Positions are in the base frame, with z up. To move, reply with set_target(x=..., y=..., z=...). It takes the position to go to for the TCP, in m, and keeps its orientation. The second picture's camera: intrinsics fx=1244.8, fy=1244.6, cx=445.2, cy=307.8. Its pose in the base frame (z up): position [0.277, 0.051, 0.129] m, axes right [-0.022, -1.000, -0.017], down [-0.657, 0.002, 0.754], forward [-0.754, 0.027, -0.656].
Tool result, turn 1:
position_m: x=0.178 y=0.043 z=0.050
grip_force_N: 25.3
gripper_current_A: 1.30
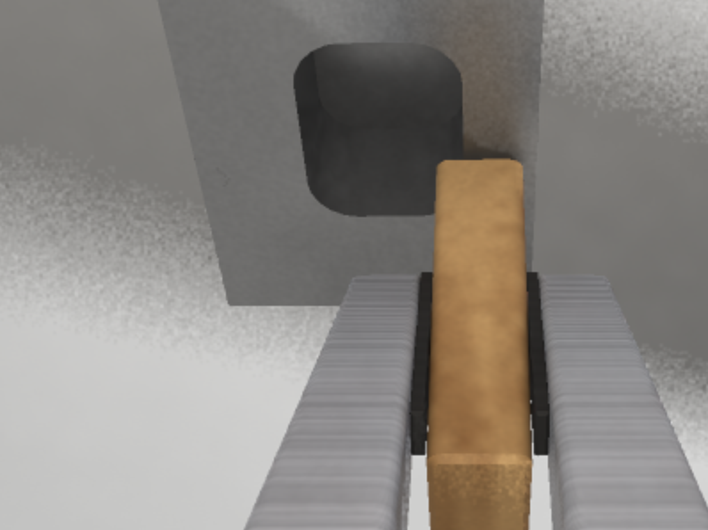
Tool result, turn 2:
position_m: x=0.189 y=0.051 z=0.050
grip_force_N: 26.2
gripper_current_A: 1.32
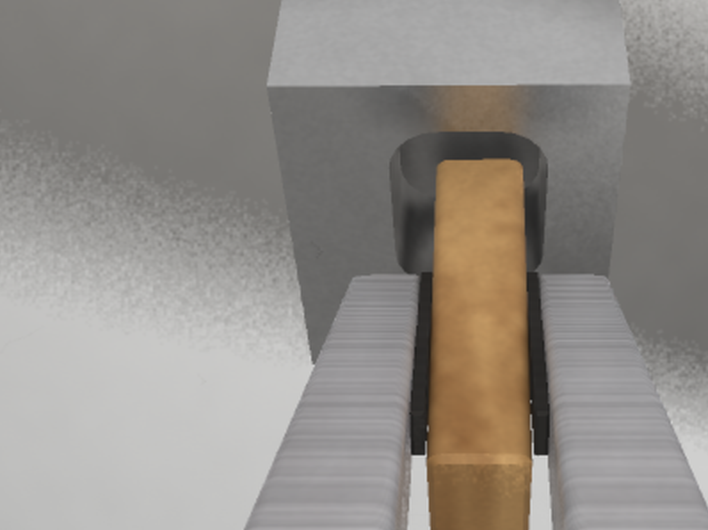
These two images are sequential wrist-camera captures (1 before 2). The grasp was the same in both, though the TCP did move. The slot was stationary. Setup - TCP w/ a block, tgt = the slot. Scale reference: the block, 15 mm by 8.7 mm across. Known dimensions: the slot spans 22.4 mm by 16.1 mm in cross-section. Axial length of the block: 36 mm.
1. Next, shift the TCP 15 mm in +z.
set_target(x=0.189, y=0.051, z=0.065)
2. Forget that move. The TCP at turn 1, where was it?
x=0.178 y=0.043 z=0.050
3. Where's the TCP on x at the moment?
0.189 m
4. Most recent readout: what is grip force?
26.2 N
